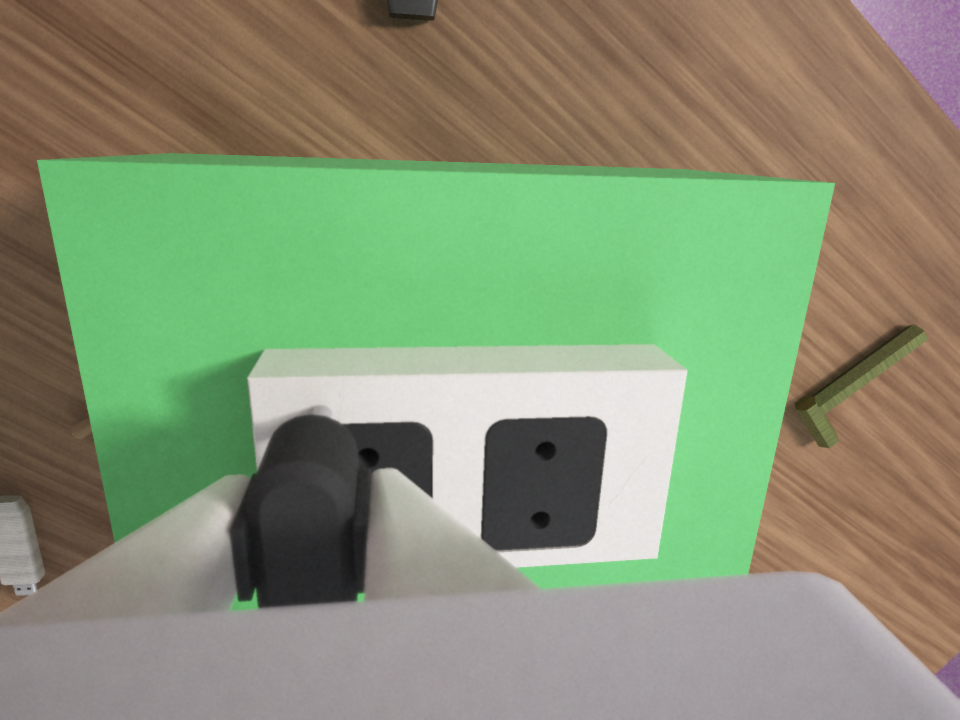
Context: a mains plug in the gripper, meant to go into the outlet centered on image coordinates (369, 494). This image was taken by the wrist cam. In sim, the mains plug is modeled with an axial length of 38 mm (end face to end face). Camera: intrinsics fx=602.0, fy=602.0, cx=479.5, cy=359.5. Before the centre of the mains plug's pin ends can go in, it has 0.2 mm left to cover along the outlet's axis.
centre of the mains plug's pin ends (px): (324, 452)
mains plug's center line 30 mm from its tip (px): (308, 534)
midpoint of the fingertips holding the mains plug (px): (314, 502)
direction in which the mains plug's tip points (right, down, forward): [-0.15, -0.33, 0.93]
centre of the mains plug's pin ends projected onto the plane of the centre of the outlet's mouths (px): (324, 452)
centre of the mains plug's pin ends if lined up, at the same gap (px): (369, 495)
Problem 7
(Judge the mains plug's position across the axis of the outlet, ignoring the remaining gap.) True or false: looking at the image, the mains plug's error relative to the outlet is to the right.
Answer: False
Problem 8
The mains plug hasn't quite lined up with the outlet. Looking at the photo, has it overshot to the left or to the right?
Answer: It has overshot to the left.
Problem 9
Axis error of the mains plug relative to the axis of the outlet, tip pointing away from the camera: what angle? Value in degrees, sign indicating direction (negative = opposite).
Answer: 0
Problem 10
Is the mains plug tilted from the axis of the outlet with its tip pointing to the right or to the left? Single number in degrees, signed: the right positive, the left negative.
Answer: 0
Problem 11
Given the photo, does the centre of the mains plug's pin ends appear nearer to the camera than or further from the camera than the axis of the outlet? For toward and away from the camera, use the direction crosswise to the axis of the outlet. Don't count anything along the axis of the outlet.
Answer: nearer
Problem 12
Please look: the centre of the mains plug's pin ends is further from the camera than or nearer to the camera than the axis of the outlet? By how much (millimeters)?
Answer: nearer, 9.8 mm
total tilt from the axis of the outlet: 1°
